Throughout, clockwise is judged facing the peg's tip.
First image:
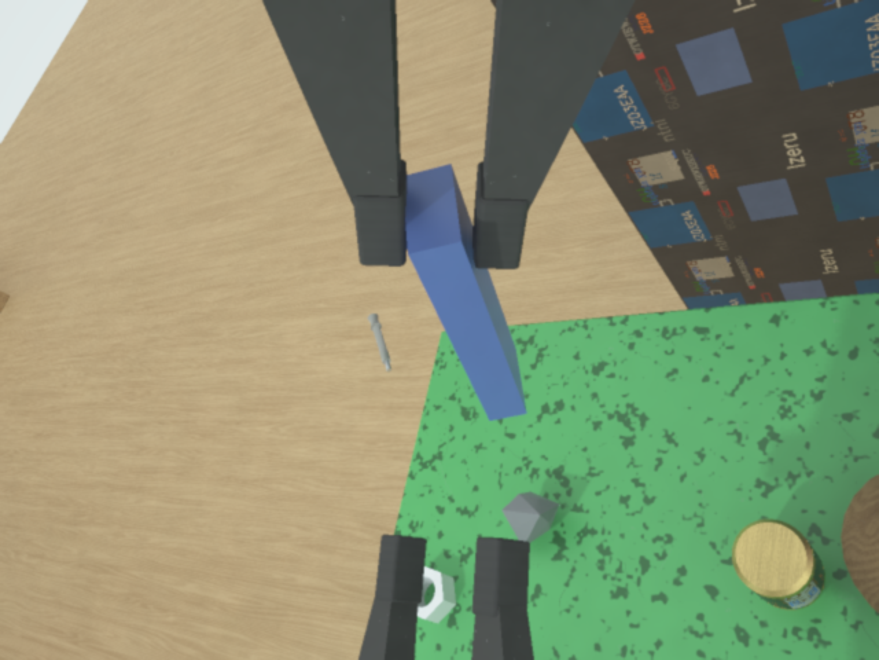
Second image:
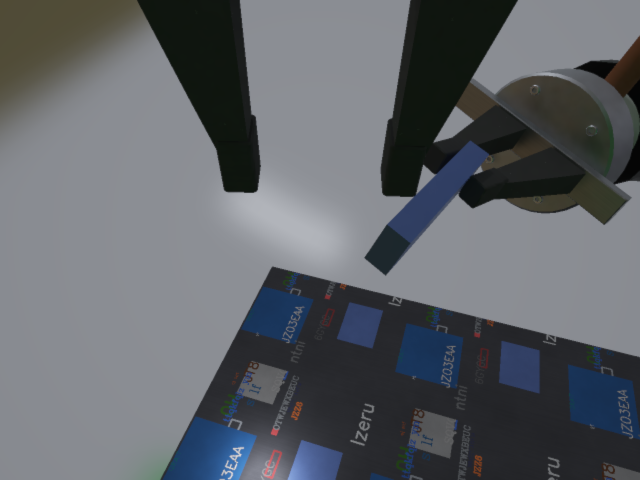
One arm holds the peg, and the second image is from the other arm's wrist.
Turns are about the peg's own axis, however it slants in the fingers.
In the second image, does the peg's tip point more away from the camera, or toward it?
Toward

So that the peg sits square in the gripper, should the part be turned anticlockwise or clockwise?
Anticlockwise
